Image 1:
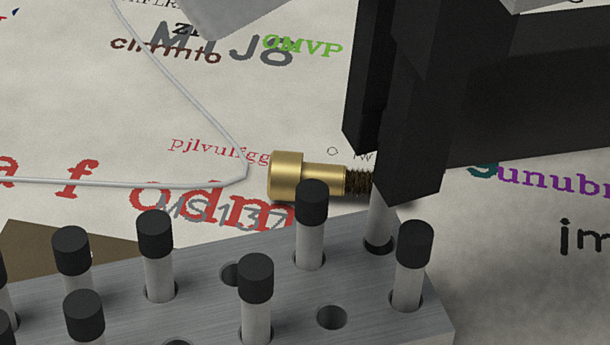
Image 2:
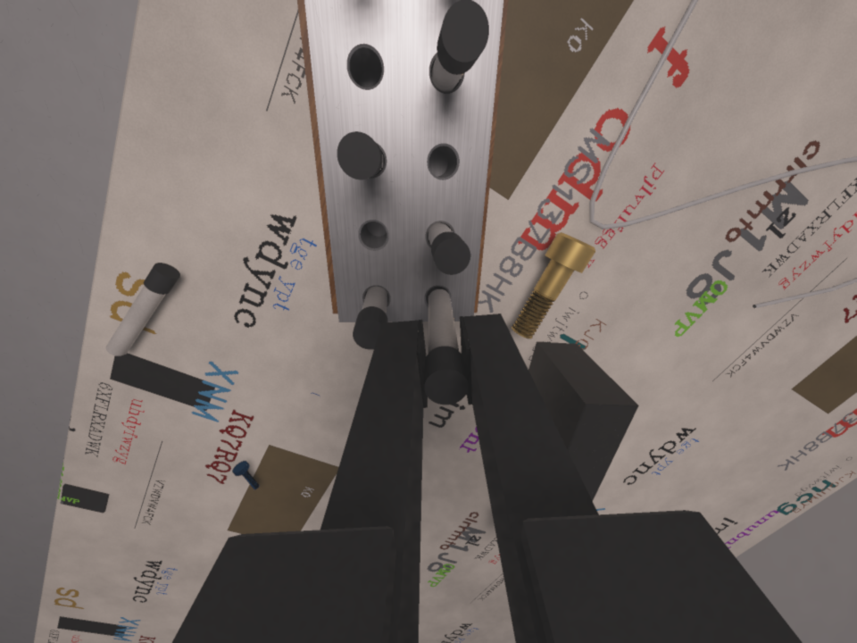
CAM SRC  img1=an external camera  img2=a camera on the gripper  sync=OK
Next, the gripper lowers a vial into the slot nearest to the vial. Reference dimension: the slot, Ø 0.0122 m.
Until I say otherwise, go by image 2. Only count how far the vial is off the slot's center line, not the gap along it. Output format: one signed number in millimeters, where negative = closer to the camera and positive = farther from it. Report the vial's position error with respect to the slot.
-1.1
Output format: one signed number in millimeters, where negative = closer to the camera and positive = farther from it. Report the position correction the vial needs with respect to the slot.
1.1
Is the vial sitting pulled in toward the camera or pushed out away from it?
Pulled in toward the camera, 1.1 mm.
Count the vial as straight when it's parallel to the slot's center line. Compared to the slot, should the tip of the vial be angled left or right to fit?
Left.
